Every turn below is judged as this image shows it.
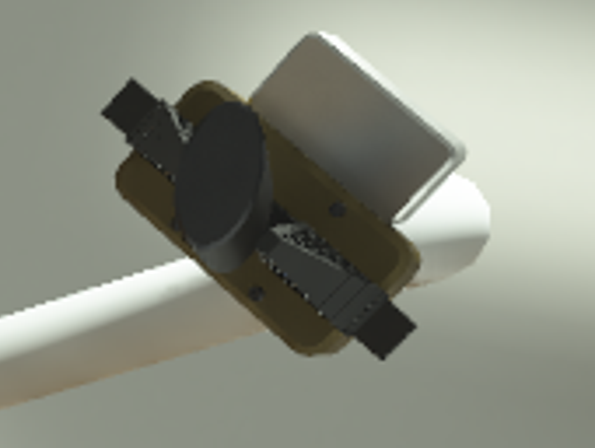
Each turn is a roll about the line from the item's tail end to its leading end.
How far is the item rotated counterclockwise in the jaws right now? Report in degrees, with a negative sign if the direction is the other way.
31

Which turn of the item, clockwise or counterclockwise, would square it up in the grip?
Clockwise
